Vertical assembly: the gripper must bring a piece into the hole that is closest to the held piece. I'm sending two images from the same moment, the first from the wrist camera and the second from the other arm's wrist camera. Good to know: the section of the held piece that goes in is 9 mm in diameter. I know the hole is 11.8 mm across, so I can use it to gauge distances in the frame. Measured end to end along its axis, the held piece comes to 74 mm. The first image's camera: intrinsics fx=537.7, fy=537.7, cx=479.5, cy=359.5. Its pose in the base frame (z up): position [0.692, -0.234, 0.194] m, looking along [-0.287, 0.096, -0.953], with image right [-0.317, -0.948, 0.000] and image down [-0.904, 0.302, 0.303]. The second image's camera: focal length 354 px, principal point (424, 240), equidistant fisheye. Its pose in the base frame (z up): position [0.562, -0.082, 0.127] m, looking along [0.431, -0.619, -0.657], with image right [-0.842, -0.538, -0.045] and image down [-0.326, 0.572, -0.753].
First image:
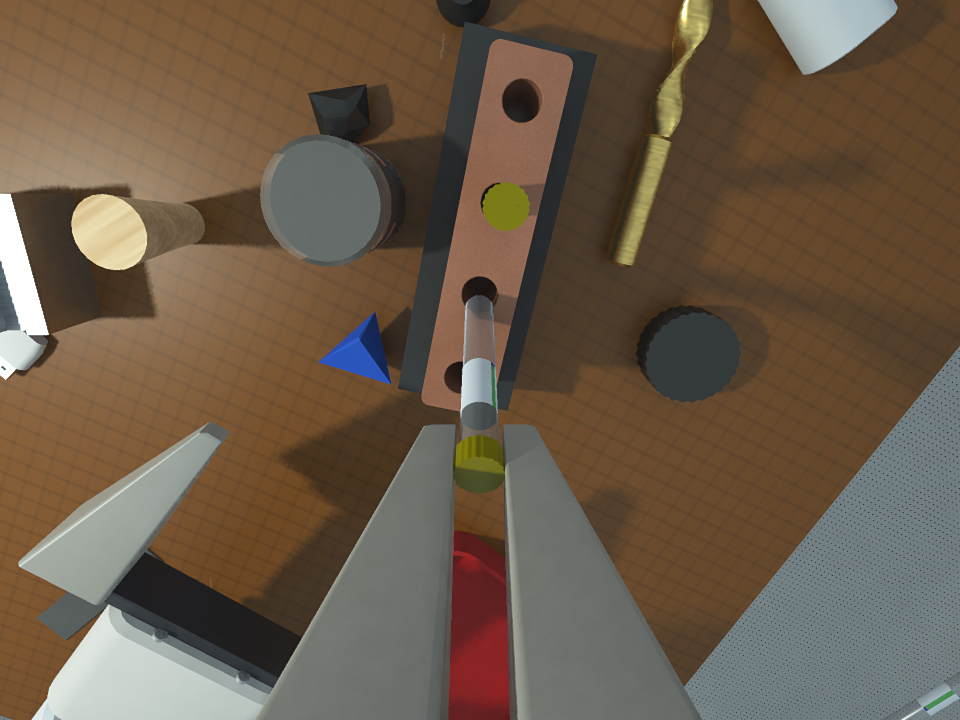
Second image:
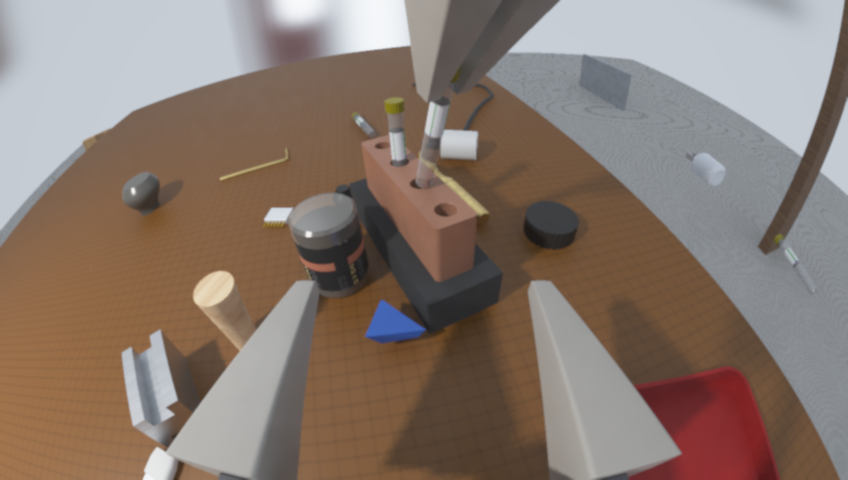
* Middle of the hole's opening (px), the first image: (479, 294)
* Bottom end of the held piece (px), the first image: (479, 306)
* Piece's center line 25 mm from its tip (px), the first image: (479, 348)
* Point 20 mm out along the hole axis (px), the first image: (479, 307)
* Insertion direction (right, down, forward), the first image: [0.00, -0.30, 0.95]
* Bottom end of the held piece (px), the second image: (423, 183)
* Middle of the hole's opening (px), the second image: (420, 182)
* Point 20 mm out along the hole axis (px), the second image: (418, 151)
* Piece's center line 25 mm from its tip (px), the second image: (430, 149)
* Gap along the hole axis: 1.3 mm
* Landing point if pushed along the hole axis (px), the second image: (423, 185)
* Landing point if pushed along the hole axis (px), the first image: (479, 305)
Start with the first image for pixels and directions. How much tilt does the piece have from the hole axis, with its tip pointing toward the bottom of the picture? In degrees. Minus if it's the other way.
-16.9
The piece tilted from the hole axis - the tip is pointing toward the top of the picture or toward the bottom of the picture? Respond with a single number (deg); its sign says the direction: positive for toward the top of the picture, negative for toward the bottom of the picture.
16.9
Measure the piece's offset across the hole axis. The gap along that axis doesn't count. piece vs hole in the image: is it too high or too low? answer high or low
low
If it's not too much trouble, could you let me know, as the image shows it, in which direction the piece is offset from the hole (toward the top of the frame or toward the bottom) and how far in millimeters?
Toward the bottom of the frame, 3.6 mm
